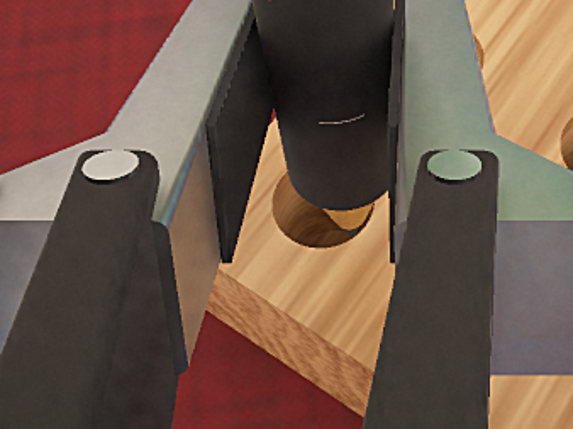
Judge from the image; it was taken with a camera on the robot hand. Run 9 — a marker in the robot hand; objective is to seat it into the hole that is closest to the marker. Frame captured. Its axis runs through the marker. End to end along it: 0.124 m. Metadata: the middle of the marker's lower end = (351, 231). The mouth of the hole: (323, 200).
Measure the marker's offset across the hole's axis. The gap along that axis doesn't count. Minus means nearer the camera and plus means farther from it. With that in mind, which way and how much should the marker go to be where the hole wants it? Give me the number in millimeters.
+8 mm
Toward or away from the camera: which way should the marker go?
Away from the camera
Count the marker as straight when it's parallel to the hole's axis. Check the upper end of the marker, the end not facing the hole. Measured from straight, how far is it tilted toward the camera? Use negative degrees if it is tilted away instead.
-2°
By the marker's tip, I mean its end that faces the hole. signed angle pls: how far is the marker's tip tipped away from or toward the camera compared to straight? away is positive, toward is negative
-2°
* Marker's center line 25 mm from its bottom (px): (342, 149)
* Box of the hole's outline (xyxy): [271, 156, 374, 248]
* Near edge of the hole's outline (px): (330, 247)
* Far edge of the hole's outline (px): (316, 156)
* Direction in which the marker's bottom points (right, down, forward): [0.00, 0.61, 0.79]
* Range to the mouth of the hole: 17.1 cm
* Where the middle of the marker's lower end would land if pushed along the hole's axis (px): (352, 238)
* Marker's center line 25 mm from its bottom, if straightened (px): (341, 155)
